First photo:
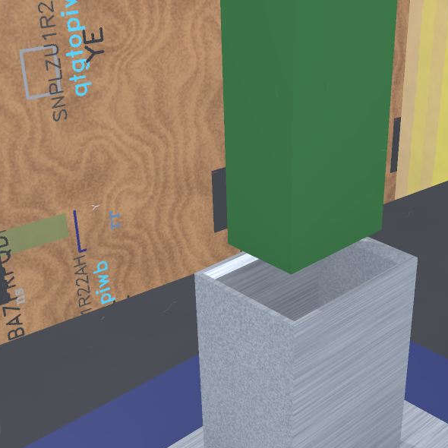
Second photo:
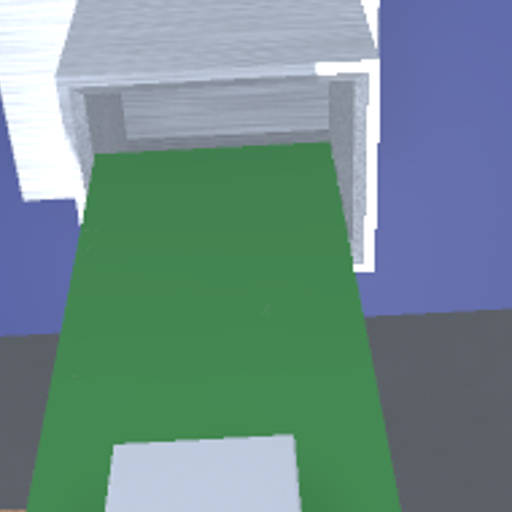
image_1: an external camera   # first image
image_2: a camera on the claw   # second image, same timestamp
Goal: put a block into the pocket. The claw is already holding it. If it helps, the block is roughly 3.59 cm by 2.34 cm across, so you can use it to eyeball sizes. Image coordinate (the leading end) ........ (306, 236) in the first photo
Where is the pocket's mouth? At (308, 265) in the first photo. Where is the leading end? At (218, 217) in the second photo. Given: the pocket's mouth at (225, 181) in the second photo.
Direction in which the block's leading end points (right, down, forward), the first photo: [-0.02, 0.87, 0.49]
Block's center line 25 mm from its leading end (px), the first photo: (308, 149)
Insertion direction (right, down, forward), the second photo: [-0.04, -0.66, 0.75]
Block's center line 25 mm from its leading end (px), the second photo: (218, 302)
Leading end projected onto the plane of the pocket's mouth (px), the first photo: (305, 260)
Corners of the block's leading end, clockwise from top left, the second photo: (94, 154), (330, 141), (330, 274), (115, 286)

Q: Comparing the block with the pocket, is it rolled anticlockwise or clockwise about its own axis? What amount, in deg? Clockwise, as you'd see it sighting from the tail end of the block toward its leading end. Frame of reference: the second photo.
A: 0 degrees
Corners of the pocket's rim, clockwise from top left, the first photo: (213, 273), (320, 224), (399, 257), (294, 315)

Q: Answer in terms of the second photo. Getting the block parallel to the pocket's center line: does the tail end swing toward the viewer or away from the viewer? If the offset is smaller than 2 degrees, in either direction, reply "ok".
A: ok
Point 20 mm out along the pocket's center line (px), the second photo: (226, 243)
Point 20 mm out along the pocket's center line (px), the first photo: (310, 198)
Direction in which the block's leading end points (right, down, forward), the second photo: [-0.04, -0.66, 0.75]

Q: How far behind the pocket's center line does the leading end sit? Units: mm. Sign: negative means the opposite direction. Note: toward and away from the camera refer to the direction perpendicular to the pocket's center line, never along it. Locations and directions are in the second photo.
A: 2.4

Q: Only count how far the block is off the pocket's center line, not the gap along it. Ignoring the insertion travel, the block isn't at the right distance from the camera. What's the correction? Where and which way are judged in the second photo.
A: Bring it closer to the camera.
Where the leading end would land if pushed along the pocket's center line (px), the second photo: (217, 195)

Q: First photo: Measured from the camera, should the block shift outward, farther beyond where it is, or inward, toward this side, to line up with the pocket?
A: Inward
